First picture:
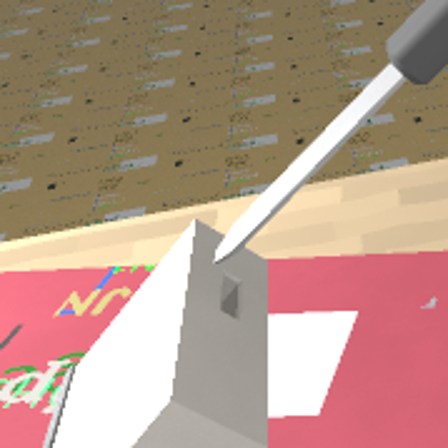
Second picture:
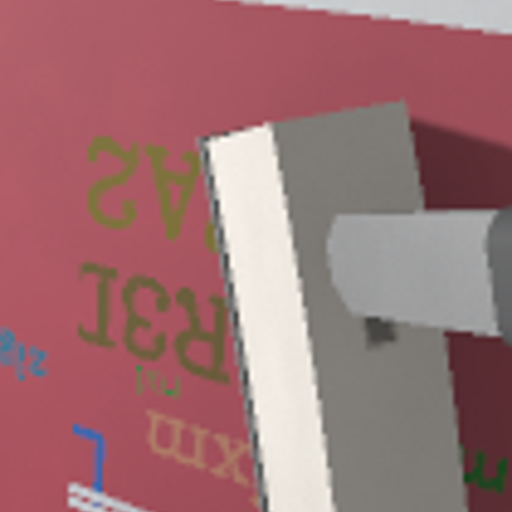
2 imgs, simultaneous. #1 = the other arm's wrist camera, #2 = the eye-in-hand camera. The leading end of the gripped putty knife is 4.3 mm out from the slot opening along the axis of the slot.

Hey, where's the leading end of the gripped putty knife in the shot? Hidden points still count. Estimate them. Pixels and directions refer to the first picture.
(216, 257)

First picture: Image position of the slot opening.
(231, 295)

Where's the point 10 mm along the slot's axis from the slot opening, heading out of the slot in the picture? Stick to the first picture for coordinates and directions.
(253, 268)

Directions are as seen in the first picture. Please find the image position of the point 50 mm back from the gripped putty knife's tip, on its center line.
(341, 129)

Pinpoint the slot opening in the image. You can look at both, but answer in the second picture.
(374, 287)

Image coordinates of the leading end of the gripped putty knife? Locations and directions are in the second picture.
(331, 263)

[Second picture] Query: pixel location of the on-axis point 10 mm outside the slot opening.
(391, 290)

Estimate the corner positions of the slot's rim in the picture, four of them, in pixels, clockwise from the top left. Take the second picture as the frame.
(352, 234), (378, 229), (395, 340), (370, 345)

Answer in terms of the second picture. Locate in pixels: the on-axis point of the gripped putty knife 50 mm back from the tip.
(453, 270)

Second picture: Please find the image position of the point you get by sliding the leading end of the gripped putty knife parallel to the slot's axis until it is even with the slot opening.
(325, 262)

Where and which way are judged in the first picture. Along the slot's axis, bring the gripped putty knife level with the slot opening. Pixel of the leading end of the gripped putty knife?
(206, 269)

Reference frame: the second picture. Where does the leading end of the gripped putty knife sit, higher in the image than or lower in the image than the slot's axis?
Higher

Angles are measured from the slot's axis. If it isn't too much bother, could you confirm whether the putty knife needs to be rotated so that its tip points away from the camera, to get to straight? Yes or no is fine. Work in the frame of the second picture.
Yes

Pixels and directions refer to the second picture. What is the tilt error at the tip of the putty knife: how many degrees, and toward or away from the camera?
5° toward the camera

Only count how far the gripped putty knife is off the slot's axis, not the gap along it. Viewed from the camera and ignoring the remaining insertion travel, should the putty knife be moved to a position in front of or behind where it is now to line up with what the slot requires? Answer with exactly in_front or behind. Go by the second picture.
behind

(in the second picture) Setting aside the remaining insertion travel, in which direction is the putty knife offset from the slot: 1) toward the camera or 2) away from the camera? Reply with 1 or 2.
1
